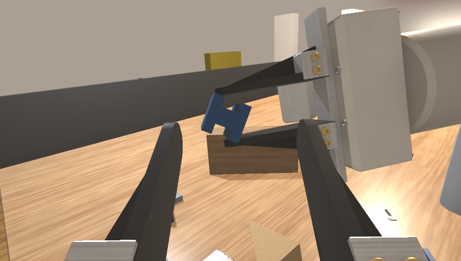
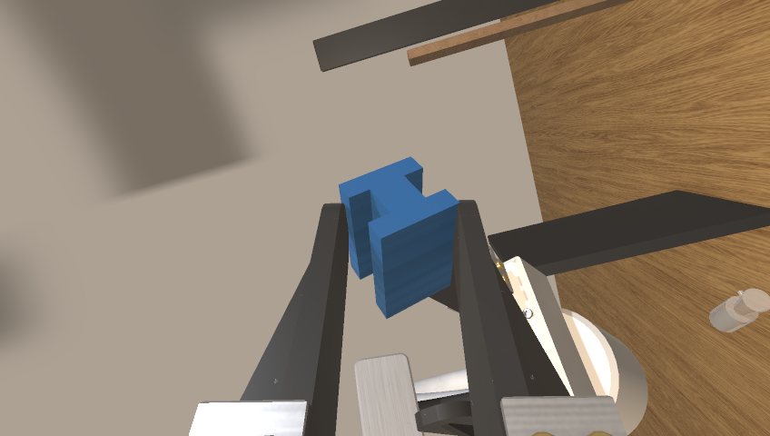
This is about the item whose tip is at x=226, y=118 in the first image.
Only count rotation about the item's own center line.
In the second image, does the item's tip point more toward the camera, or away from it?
Away
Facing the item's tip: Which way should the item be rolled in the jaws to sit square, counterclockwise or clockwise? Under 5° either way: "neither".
Counterclockwise
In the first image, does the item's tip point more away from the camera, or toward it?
Toward
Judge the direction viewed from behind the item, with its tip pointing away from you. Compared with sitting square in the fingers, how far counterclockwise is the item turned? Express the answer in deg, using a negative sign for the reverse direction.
30
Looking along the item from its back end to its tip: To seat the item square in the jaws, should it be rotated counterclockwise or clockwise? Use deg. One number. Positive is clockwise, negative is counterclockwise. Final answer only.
30
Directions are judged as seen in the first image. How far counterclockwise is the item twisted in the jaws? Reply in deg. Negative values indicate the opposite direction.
-30
